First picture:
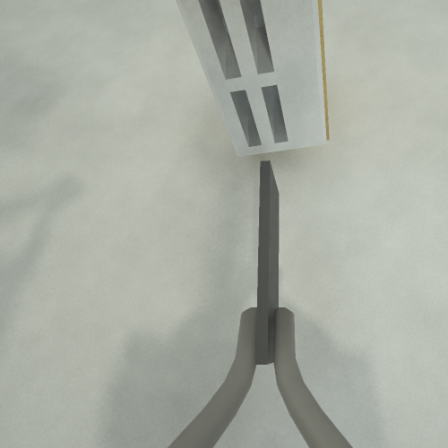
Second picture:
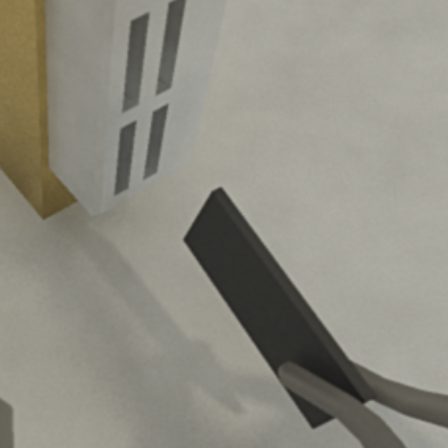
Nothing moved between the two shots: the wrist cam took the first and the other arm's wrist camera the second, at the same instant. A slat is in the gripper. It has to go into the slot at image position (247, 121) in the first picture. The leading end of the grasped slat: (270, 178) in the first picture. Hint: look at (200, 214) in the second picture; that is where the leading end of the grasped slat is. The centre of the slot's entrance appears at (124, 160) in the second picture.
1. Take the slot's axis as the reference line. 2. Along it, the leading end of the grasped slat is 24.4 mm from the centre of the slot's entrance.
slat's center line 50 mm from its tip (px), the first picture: (268, 330)
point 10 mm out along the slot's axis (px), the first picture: (247, 142)
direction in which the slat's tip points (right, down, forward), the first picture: [0.00, -0.95, 0.31]
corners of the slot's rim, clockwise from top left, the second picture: (120, 128), (136, 119), (128, 188), (113, 196)
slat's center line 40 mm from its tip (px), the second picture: (292, 343)
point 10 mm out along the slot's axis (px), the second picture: (147, 183)
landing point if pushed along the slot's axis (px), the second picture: (143, 157)
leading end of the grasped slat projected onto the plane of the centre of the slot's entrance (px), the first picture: (267, 124)
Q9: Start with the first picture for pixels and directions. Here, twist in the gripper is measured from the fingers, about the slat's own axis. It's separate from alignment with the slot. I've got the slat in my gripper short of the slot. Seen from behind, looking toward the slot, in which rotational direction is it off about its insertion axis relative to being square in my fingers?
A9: Counter-clockwise
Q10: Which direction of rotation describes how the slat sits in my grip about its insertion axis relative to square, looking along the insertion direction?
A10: Counterclockwise
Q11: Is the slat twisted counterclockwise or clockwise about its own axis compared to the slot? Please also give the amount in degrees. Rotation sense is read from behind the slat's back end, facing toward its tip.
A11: clockwise, 2 deg
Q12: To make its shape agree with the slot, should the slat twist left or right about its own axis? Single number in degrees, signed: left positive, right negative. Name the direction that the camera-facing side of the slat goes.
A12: 2
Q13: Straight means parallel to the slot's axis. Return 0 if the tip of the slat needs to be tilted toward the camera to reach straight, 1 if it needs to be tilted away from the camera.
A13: 1
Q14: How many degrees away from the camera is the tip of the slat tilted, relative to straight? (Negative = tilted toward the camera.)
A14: -10°
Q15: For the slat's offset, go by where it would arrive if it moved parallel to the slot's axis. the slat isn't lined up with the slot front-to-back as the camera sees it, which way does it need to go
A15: forward, toward the camera
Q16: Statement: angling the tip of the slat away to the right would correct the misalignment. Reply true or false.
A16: false
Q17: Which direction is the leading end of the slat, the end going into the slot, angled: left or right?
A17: right
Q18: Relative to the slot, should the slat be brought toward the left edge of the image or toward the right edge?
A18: It should be brought toward the left edge.
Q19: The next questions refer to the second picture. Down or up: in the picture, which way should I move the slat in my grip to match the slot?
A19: down
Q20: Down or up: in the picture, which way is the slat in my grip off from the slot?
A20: up
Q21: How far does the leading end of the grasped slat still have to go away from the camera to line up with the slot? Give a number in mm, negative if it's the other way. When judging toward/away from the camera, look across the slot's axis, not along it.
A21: -6.5
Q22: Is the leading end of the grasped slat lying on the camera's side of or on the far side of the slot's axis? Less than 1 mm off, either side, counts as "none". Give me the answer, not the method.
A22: far side
